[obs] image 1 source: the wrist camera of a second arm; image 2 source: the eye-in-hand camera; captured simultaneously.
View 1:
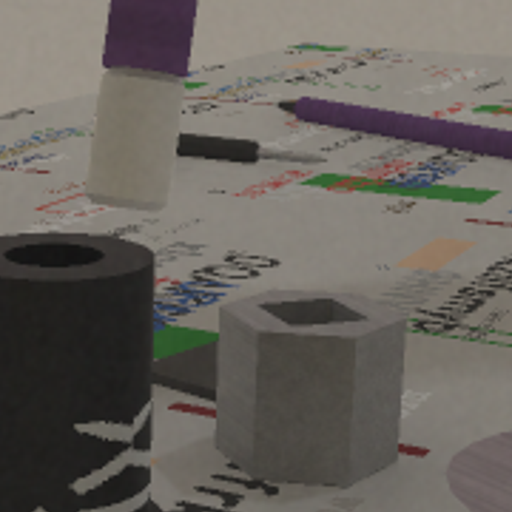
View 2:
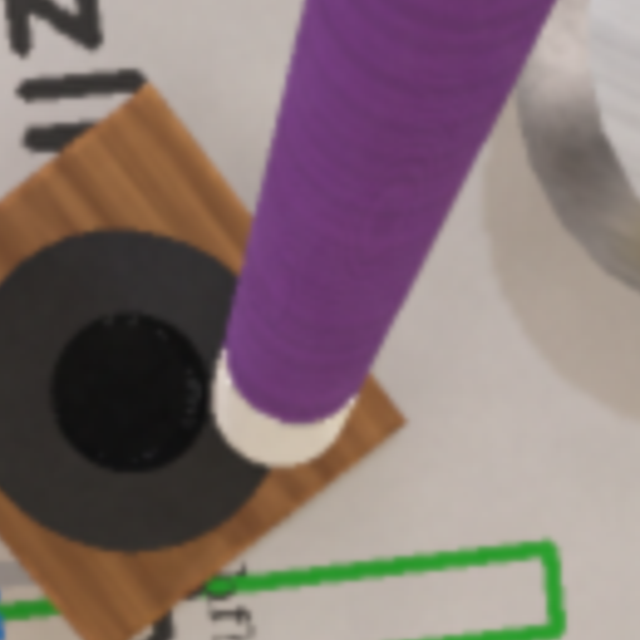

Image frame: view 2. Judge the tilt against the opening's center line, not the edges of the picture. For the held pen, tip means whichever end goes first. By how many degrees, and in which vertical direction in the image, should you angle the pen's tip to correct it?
13° up
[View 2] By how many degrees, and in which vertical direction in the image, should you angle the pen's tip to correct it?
13° up
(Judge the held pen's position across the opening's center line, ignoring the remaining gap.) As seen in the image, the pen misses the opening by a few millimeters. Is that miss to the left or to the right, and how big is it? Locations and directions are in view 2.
To the right, 9.9 mm
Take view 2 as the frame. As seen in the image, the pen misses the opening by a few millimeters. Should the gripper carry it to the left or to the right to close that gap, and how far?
To the left, 9.9 mm
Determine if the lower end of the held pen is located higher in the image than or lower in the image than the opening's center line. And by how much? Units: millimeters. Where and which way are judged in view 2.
Lower, 0.6 mm
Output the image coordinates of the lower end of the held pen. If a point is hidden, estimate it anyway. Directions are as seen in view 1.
[125, 207]
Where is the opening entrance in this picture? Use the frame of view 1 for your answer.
[54, 254]
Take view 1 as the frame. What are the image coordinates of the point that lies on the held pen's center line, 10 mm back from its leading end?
[138, 114]
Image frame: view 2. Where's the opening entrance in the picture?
[131, 393]
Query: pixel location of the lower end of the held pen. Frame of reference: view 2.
[278, 402]
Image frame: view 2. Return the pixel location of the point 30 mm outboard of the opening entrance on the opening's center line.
[144, 398]
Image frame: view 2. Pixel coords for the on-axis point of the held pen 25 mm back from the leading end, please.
[312, 309]
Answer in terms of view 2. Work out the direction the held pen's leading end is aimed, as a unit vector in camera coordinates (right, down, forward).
[-0.13, 0.08, 0.99]
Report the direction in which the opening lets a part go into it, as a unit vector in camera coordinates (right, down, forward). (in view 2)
[-0.13, -0.15, 0.98]
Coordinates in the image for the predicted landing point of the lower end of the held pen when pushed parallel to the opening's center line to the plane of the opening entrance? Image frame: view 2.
[270, 401]
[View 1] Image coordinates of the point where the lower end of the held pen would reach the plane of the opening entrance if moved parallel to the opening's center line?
[124, 269]
